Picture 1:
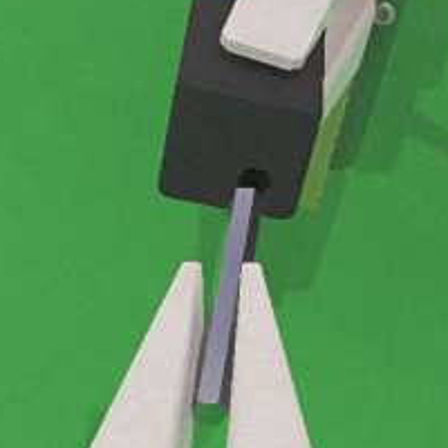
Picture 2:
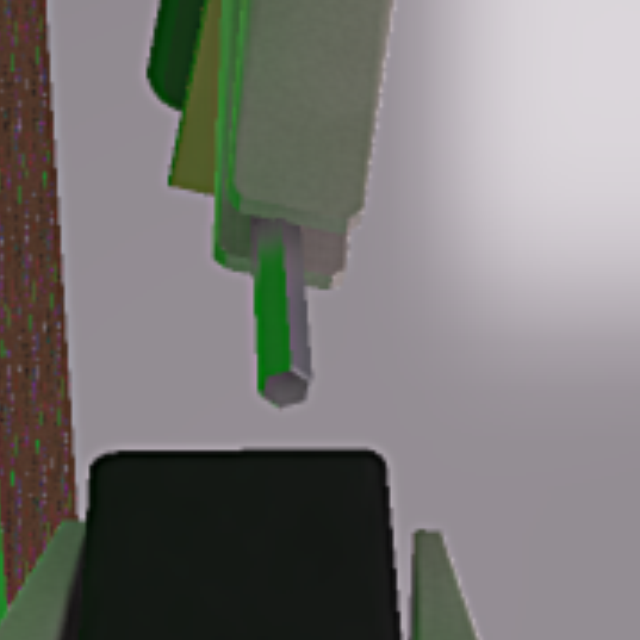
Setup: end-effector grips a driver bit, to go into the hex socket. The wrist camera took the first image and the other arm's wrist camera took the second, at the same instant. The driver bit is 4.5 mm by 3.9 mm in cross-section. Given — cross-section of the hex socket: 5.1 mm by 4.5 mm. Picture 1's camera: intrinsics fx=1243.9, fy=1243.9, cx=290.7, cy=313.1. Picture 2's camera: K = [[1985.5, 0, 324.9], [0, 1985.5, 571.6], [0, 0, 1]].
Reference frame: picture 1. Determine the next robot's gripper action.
Swing the driver bit's tail end 3° right, pivoting on its tip. Twist it 12° clockwise, as seen from its tail end. Move the driver bit 0.8 mm right and 7.7 mm to the far side. Then guide it straight in.

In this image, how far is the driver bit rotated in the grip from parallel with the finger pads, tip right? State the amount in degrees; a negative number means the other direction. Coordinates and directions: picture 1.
+4

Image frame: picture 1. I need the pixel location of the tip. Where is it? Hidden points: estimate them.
(246, 199)

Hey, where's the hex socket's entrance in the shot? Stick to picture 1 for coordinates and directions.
(254, 181)

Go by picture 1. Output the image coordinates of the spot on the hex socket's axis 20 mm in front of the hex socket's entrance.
(245, 273)

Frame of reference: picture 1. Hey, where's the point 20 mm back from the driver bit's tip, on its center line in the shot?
(227, 302)

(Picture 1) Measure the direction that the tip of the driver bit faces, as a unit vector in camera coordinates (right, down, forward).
[0.08, -0.67, 0.74]

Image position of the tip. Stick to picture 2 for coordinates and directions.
(285, 389)

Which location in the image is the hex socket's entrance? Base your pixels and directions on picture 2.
(186, 508)

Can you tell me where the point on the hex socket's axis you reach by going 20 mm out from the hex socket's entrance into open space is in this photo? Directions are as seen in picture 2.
(188, 328)

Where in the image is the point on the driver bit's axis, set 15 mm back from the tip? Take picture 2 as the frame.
(278, 274)

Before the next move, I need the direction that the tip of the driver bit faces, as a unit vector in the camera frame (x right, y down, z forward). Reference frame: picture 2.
[0.05, 0.70, -0.71]

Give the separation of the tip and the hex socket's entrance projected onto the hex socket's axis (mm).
14.6

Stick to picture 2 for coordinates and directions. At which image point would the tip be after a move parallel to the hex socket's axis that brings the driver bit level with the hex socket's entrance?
(290, 523)

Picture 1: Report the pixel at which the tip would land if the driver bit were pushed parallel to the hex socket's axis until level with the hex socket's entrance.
(252, 135)

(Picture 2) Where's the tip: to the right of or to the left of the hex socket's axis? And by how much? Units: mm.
7.6 mm right
